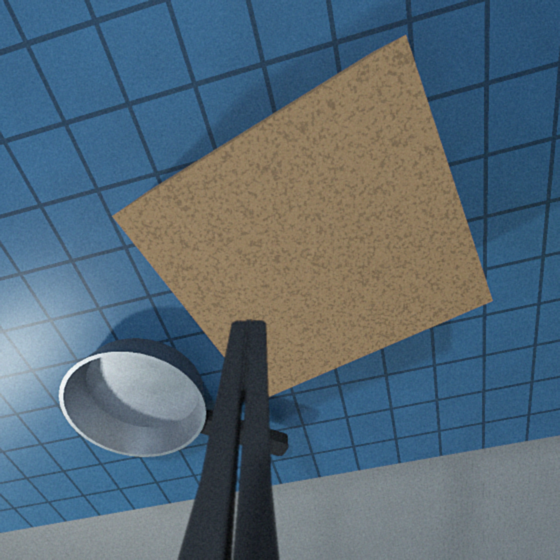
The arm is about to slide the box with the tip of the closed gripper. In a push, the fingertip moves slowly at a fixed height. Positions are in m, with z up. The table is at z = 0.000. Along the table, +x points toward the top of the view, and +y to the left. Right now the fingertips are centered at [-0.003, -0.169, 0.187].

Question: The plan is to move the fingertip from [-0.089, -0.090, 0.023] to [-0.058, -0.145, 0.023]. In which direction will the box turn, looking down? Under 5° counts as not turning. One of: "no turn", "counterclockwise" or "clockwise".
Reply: no turn
